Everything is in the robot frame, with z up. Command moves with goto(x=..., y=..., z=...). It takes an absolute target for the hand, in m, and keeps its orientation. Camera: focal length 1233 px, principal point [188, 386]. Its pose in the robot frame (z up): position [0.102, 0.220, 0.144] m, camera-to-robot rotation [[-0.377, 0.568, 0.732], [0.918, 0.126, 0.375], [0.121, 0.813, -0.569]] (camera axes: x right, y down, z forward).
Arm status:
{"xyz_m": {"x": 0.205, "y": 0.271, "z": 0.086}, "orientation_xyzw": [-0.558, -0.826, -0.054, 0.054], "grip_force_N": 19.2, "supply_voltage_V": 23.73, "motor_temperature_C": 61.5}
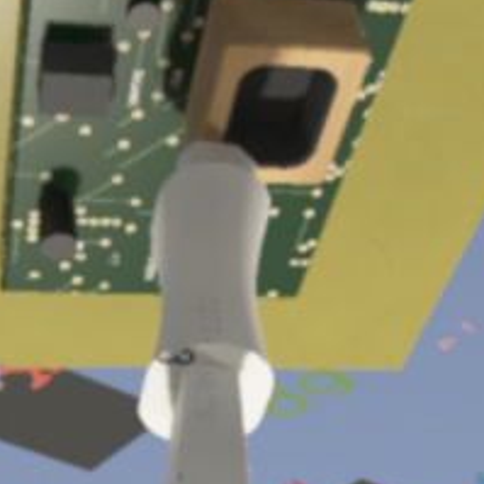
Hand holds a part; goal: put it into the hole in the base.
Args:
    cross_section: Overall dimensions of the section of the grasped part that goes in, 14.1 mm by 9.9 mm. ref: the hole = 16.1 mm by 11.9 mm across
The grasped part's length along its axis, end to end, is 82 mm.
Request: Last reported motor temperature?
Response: 61.5 C
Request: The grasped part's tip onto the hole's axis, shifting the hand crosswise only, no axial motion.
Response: goto(x=0.195, y=0.276, z=0.086)
